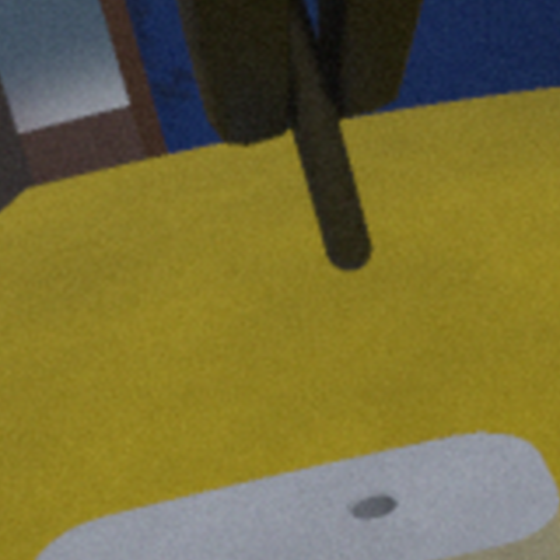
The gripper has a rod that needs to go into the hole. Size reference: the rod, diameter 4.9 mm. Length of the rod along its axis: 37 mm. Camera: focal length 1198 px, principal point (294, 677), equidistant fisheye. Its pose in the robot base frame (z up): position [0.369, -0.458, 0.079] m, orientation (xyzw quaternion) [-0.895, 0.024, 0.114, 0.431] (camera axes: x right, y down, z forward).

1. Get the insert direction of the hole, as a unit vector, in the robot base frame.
[0.00, 0.00, -1.00]

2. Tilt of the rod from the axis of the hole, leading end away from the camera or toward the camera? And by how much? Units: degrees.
0°

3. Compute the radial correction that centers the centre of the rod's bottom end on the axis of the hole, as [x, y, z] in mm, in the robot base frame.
[-3.5, -1.8, 0.0]

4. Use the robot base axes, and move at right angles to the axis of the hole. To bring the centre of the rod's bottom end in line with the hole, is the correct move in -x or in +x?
-x

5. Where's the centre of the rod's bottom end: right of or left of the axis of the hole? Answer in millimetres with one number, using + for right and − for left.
+3.6

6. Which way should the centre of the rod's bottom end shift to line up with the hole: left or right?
Left

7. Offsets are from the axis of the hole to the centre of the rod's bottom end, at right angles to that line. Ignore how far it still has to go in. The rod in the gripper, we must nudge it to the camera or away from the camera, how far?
To the camera, 1.5 mm.

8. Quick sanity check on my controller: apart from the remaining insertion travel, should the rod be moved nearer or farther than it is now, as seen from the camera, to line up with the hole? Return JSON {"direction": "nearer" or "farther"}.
{"direction": "nearer"}

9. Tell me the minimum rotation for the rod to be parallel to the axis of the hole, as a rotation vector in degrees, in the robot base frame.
[0, 2, 0]

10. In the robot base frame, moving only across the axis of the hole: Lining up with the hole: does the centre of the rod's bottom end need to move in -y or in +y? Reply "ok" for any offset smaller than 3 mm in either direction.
ok

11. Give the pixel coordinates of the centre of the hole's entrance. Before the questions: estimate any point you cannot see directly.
(373, 504)

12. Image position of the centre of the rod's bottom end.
(354, 269)

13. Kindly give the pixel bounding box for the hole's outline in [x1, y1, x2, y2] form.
[350, 491, 396, 516]

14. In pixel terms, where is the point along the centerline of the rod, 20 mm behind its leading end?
(305, 91)

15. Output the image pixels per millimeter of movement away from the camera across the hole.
4.3

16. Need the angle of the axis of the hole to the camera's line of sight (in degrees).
60°

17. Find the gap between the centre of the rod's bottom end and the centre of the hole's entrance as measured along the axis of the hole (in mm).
27.8 mm

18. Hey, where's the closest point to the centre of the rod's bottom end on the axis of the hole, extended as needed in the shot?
(321, 281)

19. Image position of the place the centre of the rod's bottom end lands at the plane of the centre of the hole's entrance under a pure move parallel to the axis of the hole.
(402, 491)

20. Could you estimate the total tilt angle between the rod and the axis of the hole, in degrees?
2°
